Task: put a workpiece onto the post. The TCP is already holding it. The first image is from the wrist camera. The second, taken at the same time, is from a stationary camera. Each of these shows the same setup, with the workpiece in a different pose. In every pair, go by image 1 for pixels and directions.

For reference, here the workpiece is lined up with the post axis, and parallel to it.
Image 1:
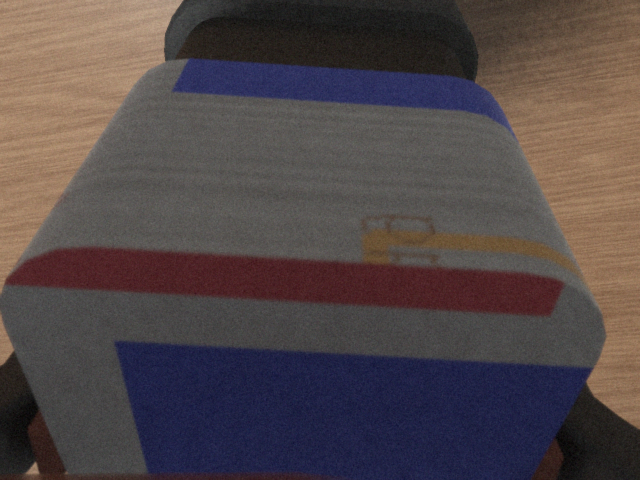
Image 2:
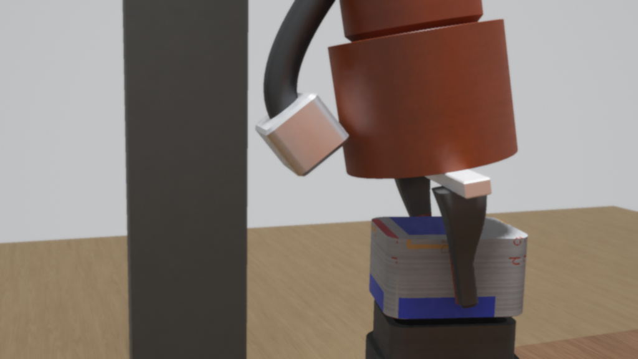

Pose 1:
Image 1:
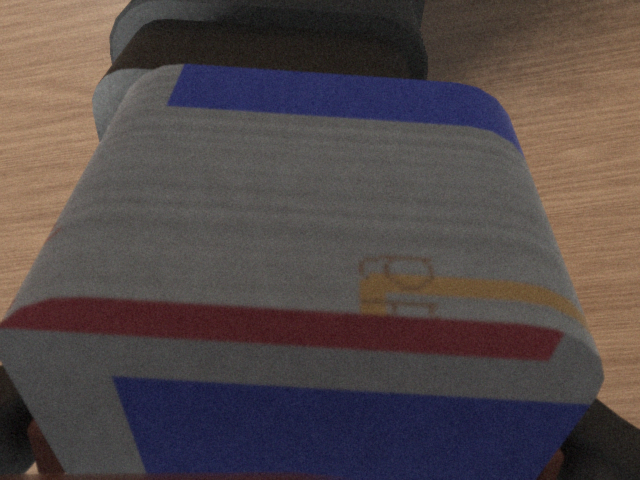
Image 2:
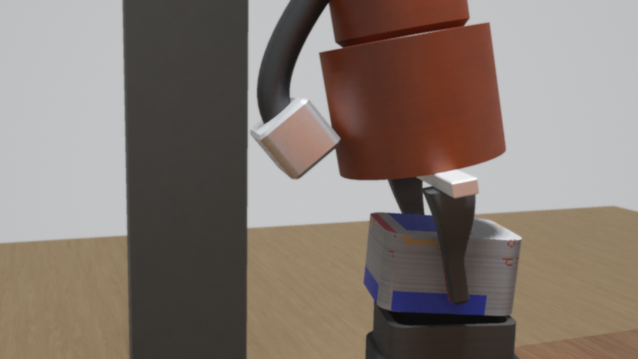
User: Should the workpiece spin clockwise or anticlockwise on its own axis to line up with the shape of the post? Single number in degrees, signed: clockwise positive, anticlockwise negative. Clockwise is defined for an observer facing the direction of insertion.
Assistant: 0
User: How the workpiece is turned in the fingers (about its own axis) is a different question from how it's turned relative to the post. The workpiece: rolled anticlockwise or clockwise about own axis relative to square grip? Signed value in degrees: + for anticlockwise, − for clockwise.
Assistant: 0
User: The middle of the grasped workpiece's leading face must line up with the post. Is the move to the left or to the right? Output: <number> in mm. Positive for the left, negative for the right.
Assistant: +7.7
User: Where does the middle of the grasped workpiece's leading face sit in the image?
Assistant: (309, 262)
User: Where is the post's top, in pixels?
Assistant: (258, 249)
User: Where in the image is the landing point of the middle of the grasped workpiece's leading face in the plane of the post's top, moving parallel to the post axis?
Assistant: (310, 246)
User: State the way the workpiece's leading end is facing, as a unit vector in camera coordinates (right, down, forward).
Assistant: [0.03, -0.69, 0.72]
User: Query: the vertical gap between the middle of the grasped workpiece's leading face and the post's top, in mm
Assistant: 3.5 mm

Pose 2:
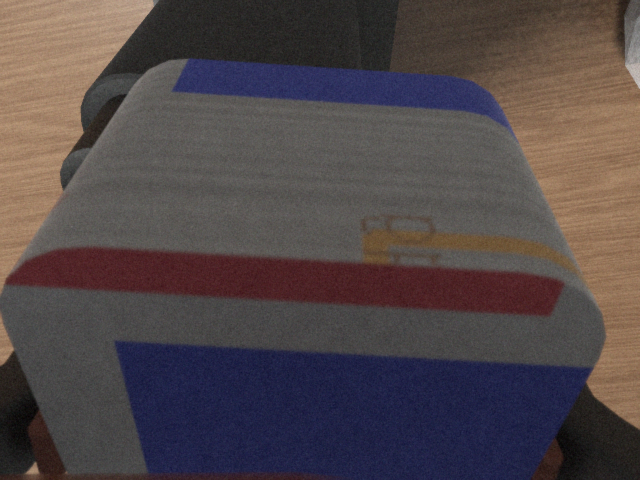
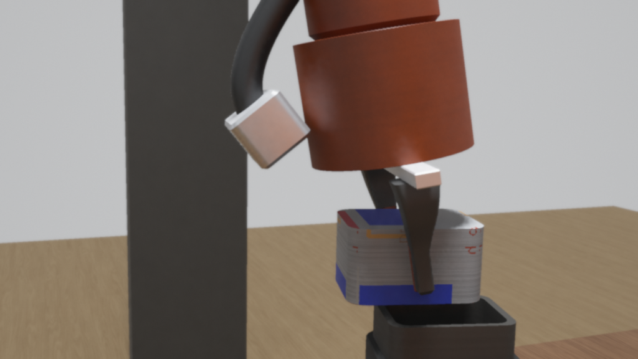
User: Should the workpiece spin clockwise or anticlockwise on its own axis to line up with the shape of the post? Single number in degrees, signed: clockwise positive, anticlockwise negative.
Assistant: 0
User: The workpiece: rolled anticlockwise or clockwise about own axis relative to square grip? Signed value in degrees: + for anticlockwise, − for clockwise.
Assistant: 0
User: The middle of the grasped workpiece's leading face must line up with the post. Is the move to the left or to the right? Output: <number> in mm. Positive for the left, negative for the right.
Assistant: +13.6
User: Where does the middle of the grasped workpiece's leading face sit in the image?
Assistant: (309, 264)
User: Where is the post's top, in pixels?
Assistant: (214, 297)
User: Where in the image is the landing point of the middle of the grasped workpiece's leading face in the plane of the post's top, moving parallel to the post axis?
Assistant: (310, 242)
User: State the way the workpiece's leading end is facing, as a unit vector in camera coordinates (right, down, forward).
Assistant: [0.02, -0.63, 0.78]
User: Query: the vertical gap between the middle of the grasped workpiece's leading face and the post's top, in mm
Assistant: 5.2 mm

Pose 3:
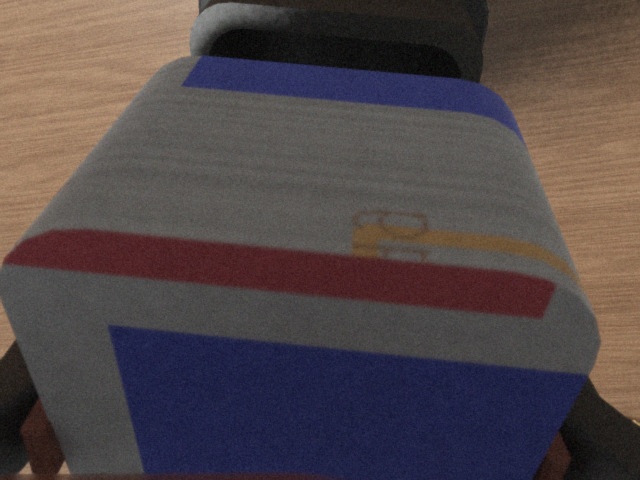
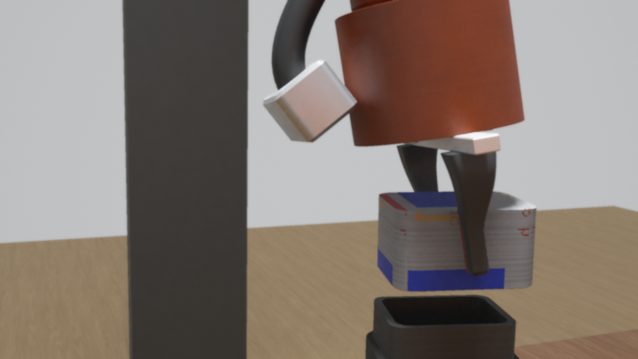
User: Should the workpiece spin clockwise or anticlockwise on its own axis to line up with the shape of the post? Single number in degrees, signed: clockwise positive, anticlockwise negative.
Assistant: 0
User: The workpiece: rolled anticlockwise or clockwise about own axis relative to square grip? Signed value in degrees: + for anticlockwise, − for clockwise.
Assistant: 0
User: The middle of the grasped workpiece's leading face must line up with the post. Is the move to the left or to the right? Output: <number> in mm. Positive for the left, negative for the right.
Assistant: +0.4
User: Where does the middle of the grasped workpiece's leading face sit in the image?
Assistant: (317, 265)
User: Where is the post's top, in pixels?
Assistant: (325, 184)
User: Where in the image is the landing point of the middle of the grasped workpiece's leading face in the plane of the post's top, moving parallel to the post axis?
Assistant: (325, 202)
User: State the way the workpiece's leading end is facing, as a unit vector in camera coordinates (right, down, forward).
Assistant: [0.08, -0.61, 0.78]
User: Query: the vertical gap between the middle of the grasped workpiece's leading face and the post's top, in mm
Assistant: 16.0 mm
